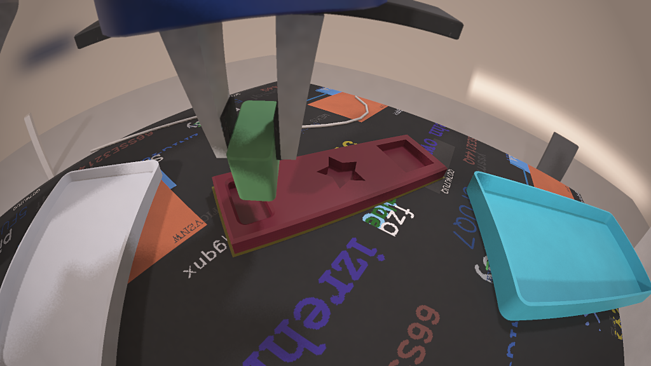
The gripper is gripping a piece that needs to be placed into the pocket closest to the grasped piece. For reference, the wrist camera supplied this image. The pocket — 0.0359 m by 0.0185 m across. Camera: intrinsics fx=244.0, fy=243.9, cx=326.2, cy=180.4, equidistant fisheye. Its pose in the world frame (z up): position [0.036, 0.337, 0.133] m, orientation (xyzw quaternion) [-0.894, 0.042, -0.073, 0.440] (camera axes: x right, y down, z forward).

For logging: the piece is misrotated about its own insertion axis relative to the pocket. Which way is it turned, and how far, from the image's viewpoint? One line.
clockwise 26 degrees
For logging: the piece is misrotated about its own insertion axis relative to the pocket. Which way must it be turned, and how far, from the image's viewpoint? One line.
counterclockwise 26 degrees
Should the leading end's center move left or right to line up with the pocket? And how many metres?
left, 0.0083 m
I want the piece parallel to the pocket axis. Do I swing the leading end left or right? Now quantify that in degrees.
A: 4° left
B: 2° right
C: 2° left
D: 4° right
A
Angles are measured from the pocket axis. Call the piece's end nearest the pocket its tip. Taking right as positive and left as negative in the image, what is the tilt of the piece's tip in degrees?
4°
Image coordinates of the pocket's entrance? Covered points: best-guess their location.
(248, 196)
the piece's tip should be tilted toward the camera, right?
yes
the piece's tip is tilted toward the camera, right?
no
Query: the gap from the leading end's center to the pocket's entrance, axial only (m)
0.0228 m
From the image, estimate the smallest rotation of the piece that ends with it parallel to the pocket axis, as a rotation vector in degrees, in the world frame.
[-14, 2, 1]
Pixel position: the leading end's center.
(261, 170)
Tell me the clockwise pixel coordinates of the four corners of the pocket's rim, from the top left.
(226, 180), (254, 173), (273, 213), (241, 223)
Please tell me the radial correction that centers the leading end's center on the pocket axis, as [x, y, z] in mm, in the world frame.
[-8.9, 4.0, 0.6]
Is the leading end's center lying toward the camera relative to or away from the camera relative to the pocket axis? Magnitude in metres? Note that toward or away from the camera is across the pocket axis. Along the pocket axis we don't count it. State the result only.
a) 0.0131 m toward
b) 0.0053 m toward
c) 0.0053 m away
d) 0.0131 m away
b
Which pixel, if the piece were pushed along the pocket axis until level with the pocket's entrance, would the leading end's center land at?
(262, 201)
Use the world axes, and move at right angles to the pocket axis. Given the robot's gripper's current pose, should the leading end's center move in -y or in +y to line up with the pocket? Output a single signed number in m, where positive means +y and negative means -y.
0.0040
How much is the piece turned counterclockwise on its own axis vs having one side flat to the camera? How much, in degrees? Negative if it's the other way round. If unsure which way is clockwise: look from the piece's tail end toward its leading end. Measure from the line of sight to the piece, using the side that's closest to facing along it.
-14
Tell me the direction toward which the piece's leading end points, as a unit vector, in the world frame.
[0.01, 0.32, -0.95]
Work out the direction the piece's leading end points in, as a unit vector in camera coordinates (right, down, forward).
[-0.13, 0.56, 0.82]
